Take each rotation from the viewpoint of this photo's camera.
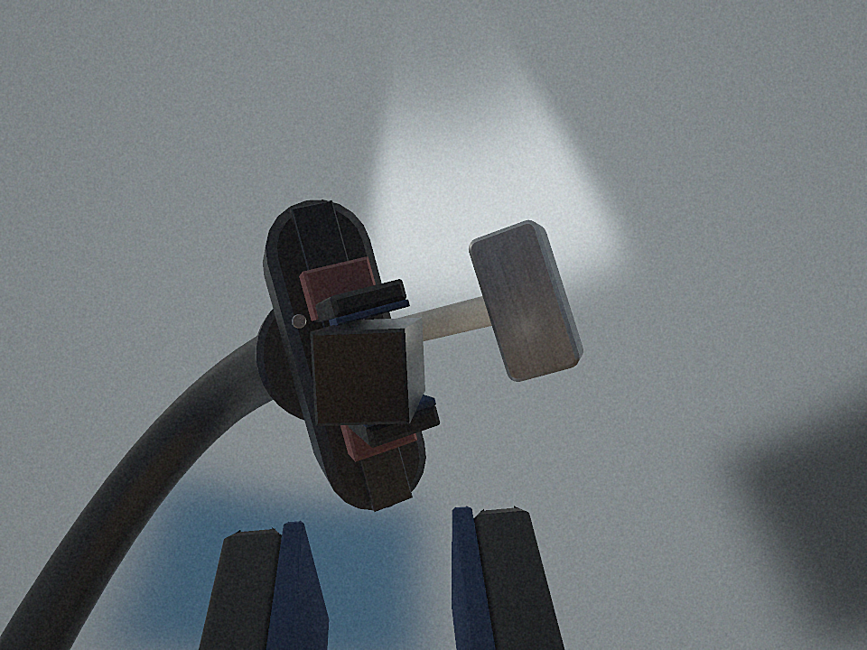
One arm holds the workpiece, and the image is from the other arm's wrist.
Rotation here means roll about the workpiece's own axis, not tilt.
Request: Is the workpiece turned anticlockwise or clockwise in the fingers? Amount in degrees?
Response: Clockwise, 12.2°
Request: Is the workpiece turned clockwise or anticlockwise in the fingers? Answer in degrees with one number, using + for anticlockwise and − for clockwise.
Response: -12.2
